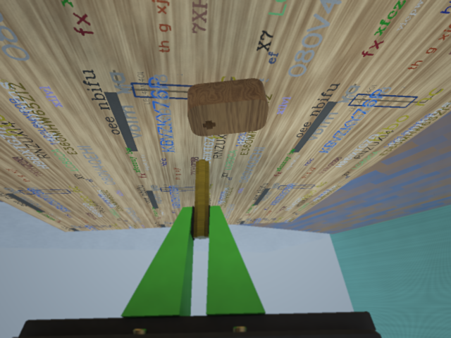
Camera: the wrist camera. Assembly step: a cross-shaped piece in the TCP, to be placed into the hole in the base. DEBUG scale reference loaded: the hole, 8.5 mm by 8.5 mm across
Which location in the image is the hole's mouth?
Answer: (209, 125)

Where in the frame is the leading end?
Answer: (202, 162)

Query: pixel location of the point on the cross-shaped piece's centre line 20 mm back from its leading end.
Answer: (202, 192)

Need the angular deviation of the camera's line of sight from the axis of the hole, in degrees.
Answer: 49

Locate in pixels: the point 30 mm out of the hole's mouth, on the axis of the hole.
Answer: (211, 163)

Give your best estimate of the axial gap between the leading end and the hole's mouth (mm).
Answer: 25.5

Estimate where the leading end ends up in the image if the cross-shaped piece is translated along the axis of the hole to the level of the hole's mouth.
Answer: (201, 130)

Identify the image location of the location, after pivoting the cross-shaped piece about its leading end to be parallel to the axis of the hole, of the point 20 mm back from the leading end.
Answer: (204, 191)

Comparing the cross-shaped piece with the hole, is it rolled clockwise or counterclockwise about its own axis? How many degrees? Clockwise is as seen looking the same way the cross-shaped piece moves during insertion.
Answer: Unclear from this view: probably between 5° clockwise and 24° counterclockwise. I'd look again from closer, or from another side.

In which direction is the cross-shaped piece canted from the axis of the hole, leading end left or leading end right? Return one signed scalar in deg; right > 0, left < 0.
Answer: 3

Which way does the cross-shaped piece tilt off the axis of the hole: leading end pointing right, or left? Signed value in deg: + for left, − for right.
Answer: -3

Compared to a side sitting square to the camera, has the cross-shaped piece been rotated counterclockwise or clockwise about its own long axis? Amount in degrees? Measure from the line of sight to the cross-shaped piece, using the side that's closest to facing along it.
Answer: Unclear from this view: somewhere between 6° clockwise and 24° counterclockwise. A closer look or another angle would help.

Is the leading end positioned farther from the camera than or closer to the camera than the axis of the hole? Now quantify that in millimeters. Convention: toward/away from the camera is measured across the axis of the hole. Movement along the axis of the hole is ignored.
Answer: 5.6 mm farther

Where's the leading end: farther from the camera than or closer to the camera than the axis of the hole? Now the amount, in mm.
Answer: 5.6 mm farther
